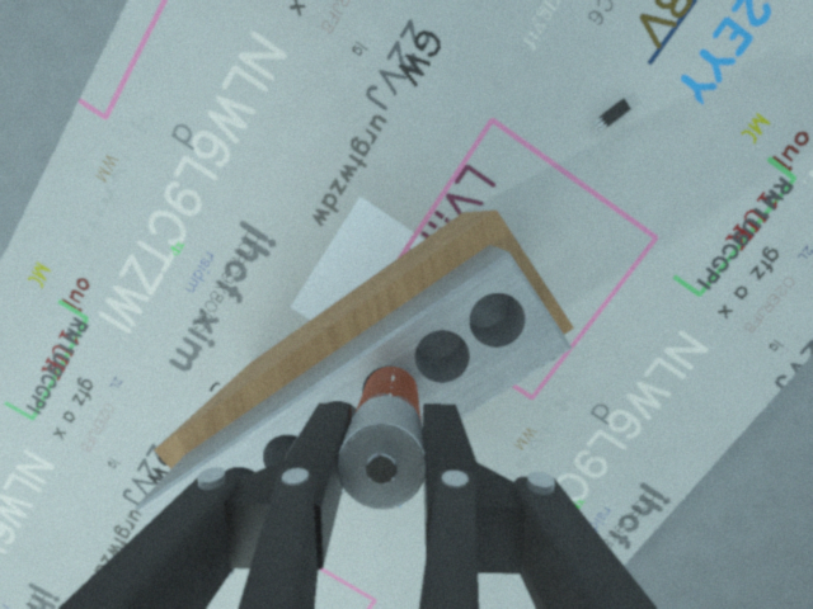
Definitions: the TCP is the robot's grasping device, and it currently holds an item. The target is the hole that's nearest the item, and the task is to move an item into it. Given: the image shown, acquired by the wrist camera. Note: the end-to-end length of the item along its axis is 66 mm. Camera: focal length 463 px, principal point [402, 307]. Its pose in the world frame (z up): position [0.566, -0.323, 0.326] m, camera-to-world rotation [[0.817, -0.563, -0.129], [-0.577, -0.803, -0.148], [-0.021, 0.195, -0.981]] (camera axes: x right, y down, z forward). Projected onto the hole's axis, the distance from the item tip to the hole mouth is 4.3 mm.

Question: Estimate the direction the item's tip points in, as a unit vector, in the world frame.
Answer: [-0.09, -0.11, -0.99]
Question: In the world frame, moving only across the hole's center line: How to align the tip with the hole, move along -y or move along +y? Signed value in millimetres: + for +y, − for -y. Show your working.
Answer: Move right ≈ -0.8 mm, along [0.74, -0.67, 0.00]
Move farther from the camera ≈ 1.6 mm, along [-0.67, -0.74, 0.00]
y: -0.8 × -0.67 + 1.6 × -0.74 = -0.6 mm
Final answer: -0.6
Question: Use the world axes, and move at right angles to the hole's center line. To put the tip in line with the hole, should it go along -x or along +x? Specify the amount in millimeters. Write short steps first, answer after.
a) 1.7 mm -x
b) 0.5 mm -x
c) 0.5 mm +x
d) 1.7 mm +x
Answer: Move right ≈ -0.8 mm, along [0.74, -0.67, 0.00]
Move farther from the camera ≈ 1.6 mm, along [-0.67, -0.74, 0.00]
x: -0.8 × 0.74 + 1.6 × -0.67 = -1.7 mm
Final answer: a
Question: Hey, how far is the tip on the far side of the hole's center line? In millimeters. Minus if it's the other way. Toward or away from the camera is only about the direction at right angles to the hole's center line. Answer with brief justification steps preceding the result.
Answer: Tip at [391, 392], hole at [389, 391]
Gap along the axis ≈ 4.3 mm
Pushed straight in, it lands at [391, 387]
Its miss has a component of 4.3 px closer to the camera
Scale that way ≈ 2.67 px/mm
Offset = 4.3 / 2.67 = 1.6 mm
Final answer: -1.6
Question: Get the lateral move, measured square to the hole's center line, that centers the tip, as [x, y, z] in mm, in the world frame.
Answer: [-1.7, -0.7, 0.0]
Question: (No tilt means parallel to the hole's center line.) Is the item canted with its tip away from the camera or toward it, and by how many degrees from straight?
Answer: Tip away from the camera, 8°
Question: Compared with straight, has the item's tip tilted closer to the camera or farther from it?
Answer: Farther from the camera.
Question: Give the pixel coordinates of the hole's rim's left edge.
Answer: [362, 388]
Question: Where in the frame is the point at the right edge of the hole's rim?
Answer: [416, 395]
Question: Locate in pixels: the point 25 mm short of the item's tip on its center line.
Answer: [388, 412]
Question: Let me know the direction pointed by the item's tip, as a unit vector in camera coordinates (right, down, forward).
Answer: [0.01, -0.05, 1.00]
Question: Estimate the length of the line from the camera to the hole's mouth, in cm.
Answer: 16.7 cm
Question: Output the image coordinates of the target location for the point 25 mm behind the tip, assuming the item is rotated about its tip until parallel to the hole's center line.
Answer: [387, 424]
